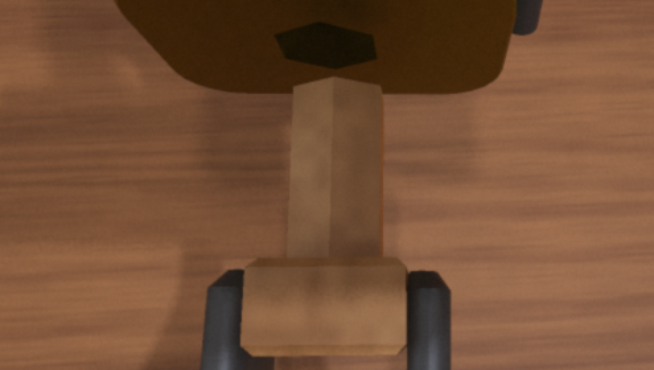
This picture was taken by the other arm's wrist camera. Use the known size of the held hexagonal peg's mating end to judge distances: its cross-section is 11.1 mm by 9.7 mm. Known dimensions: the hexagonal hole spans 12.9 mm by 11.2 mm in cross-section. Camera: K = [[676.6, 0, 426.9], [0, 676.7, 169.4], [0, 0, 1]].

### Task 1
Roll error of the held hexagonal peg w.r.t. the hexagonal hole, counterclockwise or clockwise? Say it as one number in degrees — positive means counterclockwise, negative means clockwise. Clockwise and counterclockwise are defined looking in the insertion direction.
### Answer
0

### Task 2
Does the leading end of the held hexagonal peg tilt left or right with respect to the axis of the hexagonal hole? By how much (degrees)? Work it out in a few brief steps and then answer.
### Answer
Leading end at [340, 94]
20 mm back along its center line: [336, 269]
If it were straight, that would be at [332, 269]
The difference has a component of 3.7 px right
At about 9.37 px/mm, that's 3.7 / 9.37 = 0.4 mm
Its tail end leans asin(0.4 / 20) = 1° that way, so its leading end points left
=> left, 1 degree

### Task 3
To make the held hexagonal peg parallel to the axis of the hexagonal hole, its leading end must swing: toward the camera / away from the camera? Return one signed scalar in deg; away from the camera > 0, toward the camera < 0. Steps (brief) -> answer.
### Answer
Leading end at [340, 94]
20 mm back along its center line: [336, 269]
If it were straight, that would be at [332, 269]
The difference has a component of 0.4 px away from the camera
At about 1.08 px/mm, that's 0.4 / 1.08 = 0.4 mm
Its tail end leans asin(0.4 / 20) = 1° that way, so its leading end points toward the camera
=> 1

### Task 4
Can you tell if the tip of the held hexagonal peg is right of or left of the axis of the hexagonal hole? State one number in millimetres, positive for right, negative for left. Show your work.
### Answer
Leading end at [340, 94], hexagonal hole at [327, 47]
Gap along the axis ≈ 5.9 mm
Pushed straight in, it lands at [342, 47]
Its miss has a component of 14.9 px right
Scale that way ≈ 8.62 px/mm
Offset = 14.9 / 8.62 = 1.7 mm
=> 1.7

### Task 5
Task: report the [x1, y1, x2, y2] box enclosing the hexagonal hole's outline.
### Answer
[275, 23, 376, 68]

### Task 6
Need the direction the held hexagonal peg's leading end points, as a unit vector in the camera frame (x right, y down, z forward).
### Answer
[-0.01, -0.97, 0.24]

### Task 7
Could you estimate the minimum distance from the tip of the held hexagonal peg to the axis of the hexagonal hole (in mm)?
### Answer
1.7 mm
